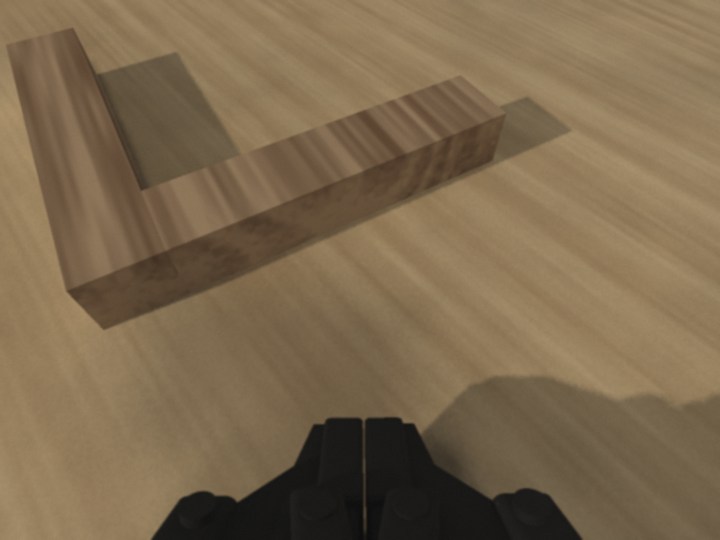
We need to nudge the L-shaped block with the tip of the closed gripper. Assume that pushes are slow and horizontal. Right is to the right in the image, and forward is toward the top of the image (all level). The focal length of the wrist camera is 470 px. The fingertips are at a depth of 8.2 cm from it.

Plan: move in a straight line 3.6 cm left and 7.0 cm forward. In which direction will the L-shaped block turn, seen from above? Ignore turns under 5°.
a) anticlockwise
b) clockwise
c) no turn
c
